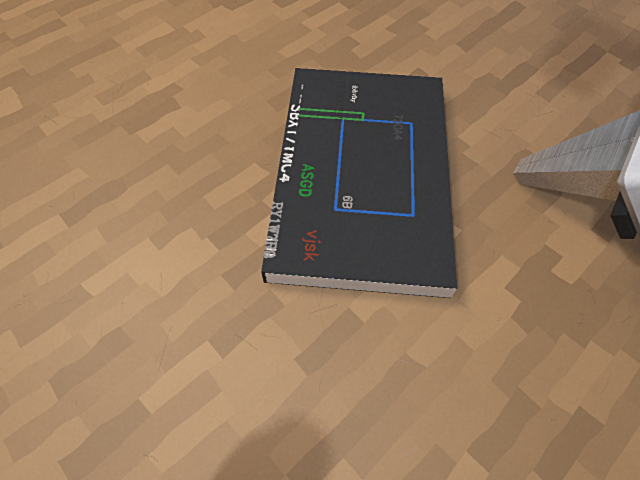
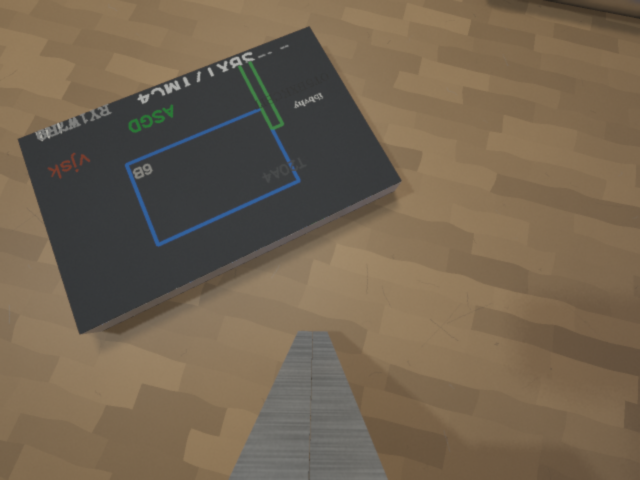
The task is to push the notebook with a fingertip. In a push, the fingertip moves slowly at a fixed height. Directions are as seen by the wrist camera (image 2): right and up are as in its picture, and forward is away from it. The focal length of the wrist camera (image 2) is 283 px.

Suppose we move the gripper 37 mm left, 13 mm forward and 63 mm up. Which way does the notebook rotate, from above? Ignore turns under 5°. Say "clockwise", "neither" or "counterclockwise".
neither
